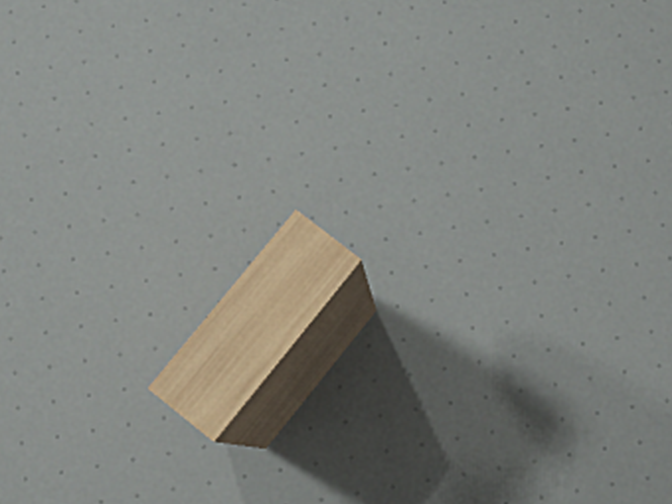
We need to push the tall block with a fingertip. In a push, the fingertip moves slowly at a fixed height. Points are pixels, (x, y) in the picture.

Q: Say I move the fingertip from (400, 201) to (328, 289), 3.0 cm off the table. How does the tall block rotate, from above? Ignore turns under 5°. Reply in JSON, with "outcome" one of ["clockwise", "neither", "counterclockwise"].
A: {"outcome": "neither"}
